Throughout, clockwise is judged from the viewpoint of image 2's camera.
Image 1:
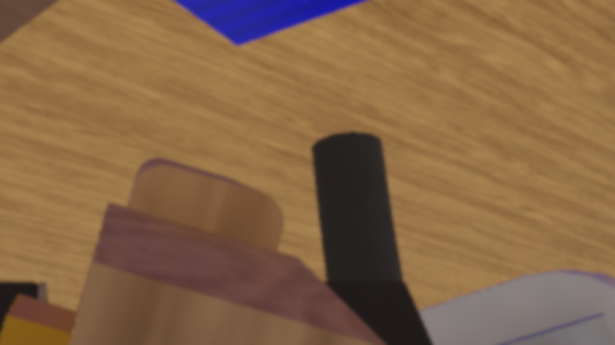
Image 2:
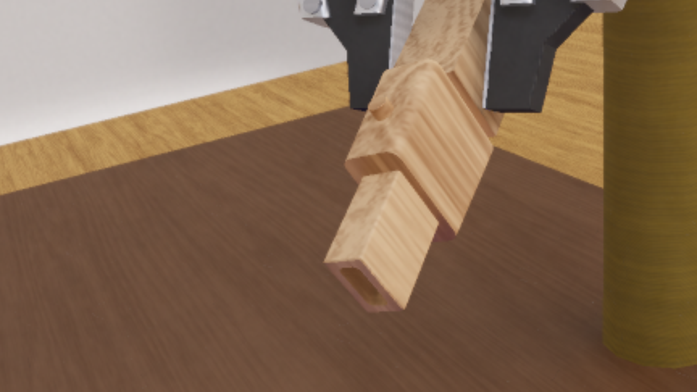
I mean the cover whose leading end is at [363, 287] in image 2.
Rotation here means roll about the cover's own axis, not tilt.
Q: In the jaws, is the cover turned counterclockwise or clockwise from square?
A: Counterclockwise
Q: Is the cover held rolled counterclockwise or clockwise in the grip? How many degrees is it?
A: Counterclockwise, 16 degrees
